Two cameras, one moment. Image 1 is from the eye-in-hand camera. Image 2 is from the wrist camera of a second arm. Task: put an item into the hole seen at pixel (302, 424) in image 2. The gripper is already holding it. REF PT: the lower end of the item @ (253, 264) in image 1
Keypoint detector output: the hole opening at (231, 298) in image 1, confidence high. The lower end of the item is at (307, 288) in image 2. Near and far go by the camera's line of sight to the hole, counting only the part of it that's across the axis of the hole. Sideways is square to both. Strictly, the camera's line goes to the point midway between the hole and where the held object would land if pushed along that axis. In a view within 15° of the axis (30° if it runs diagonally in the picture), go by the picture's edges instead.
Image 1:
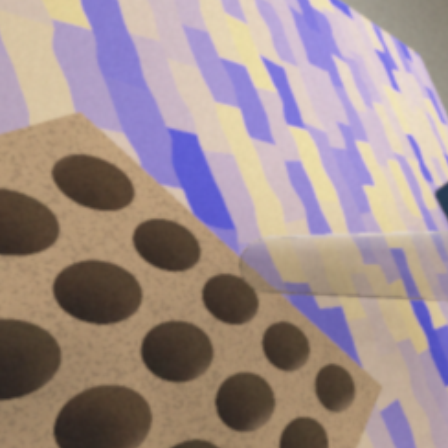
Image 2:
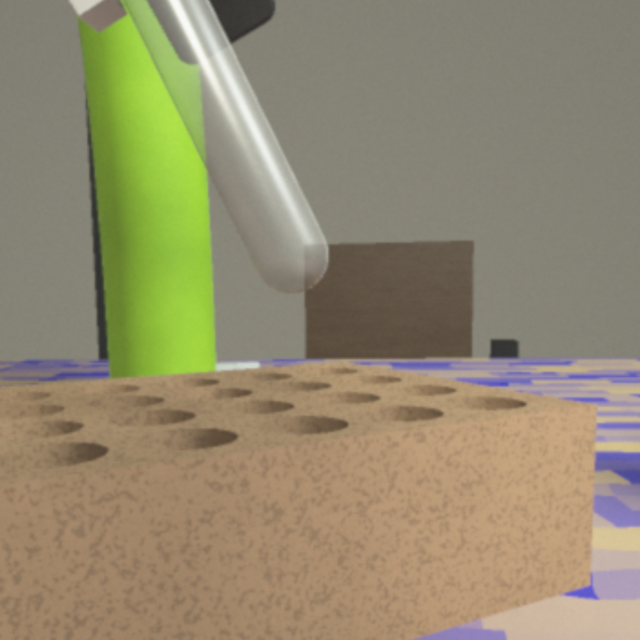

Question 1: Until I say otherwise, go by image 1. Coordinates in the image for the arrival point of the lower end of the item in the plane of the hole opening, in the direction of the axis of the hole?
(198, 302)
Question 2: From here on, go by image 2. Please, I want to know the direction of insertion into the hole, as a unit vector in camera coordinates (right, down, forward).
[0.02, 0.99, 0.12]
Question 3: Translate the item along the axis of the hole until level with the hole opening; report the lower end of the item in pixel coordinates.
(309, 414)
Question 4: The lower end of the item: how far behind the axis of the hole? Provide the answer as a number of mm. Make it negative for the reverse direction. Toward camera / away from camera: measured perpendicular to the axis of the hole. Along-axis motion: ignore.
10.3
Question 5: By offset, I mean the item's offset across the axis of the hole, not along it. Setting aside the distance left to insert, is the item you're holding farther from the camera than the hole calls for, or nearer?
Farther
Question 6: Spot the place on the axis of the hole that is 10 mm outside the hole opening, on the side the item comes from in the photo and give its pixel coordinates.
(302, 374)
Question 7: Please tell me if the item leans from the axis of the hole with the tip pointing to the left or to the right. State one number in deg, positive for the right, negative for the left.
25
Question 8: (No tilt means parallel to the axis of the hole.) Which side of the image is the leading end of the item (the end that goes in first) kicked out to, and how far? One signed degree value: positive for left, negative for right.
-25°
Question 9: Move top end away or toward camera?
toward
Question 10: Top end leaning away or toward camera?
away
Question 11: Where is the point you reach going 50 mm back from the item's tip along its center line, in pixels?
(200, 71)
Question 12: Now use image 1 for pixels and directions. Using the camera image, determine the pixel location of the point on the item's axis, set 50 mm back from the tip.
(398, 265)
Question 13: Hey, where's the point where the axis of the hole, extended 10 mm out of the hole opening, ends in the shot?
(250, 286)
